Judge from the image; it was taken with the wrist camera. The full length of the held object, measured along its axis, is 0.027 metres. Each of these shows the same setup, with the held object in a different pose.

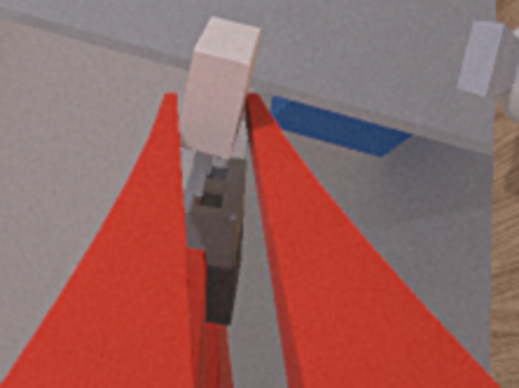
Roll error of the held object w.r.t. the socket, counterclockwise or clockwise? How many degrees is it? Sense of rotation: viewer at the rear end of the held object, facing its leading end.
2 degrees clockwise
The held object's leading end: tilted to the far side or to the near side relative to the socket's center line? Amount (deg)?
7 degrees to the near side
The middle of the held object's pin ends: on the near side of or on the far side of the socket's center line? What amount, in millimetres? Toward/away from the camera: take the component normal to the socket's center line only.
5.7 mm to the near side
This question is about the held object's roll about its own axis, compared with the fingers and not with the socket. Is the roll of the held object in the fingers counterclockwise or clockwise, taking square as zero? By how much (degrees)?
13 degrees clockwise
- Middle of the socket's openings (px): (214, 184)
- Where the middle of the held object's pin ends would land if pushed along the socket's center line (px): (198, 203)

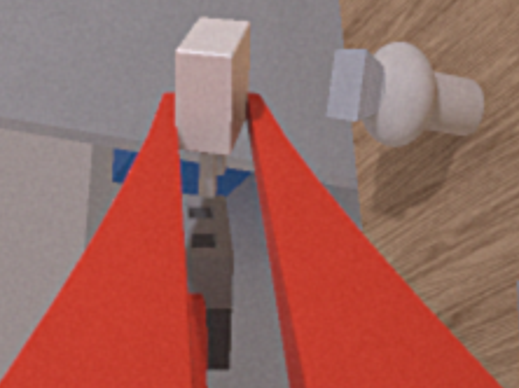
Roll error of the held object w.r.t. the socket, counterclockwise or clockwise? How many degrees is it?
16 degrees clockwise
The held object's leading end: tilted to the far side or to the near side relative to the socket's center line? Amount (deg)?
5 degrees to the near side
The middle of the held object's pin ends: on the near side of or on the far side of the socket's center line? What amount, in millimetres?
0.8 mm to the near side
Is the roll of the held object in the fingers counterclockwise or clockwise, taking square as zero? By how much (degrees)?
16 degrees clockwise
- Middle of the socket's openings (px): (201, 224)
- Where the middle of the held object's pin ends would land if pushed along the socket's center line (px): (211, 227)

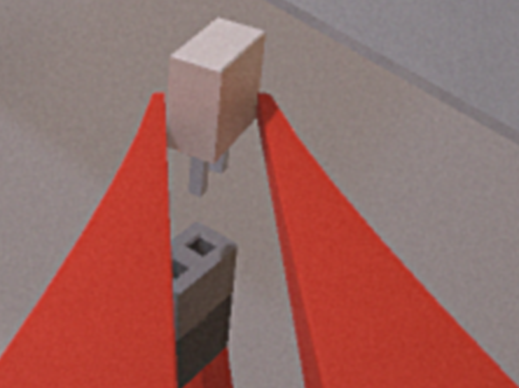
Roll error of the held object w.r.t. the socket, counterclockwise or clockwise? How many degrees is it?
10 degrees counterclockwise
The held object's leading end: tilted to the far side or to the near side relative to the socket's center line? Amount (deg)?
0 degrees
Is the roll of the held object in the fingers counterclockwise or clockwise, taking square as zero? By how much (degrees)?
30 degrees clockwise
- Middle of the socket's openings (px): (188, 255)
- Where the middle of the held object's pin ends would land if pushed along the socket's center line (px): (202, 256)

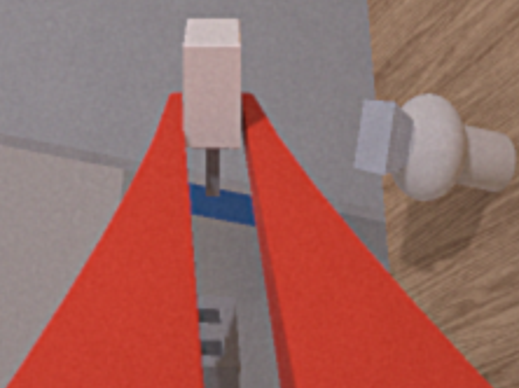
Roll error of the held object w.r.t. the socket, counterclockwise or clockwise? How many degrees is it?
2 degrees clockwise
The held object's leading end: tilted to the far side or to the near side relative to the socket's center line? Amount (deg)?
8 degrees to the near side
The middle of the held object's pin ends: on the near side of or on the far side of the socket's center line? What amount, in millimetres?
3.2 mm to the far side
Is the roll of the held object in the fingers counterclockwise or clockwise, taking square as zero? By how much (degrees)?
5 degrees clockwise
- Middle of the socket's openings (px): (209, 329)
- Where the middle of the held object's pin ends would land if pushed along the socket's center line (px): (209, 317)

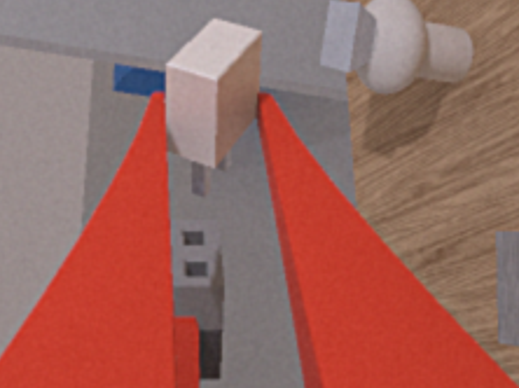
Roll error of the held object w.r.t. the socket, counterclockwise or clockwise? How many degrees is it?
30 degrees clockwise
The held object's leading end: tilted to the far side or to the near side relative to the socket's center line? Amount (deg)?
0 degrees
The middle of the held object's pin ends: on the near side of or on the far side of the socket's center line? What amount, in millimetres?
6.4 mm to the near side
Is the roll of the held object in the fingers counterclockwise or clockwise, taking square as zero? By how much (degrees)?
30 degrees clockwise
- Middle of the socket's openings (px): (195, 251)
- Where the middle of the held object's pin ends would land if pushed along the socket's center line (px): (208, 277)

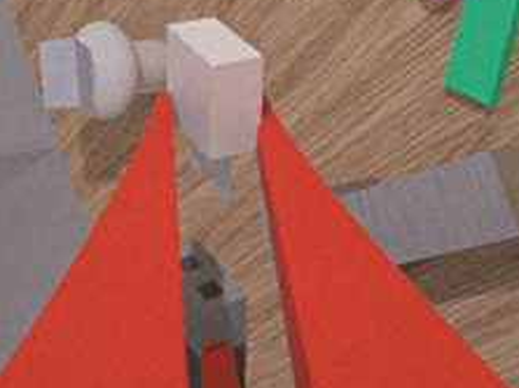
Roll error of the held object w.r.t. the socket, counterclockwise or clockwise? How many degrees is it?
6 degrees clockwise
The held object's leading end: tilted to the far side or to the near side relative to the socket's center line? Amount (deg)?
3 degrees to the near side
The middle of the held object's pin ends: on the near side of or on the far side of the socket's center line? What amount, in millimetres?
3.2 mm to the near side
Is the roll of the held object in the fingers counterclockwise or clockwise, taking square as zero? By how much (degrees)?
22 degrees counterclockwise
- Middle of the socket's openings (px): (198, 274)
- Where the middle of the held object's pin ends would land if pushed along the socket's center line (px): (211, 287)
